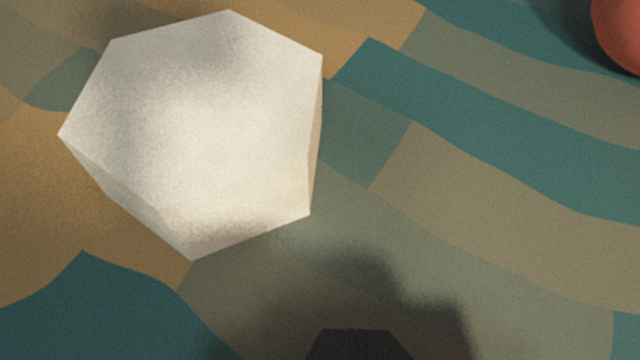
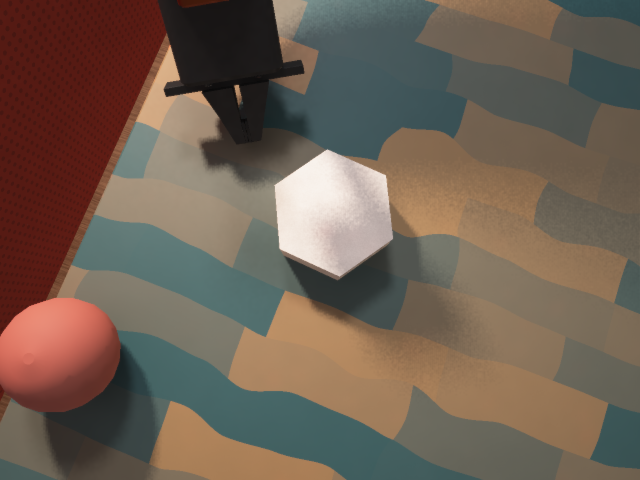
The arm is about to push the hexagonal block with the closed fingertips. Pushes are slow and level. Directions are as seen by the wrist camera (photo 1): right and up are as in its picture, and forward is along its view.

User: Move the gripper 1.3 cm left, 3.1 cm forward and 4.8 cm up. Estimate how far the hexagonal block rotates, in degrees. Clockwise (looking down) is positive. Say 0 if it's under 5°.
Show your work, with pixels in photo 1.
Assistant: The push goes from [354, 338] to [309, 171].
In photo 1, it goes mostly up.
The center of mass is at [211, 128]. Projected to the push's height, it's at [216, 145].
The push's line passes right of the center of mass.
Pushing up, right of the center of mass, turns it counterclockwise.
Answer: -13
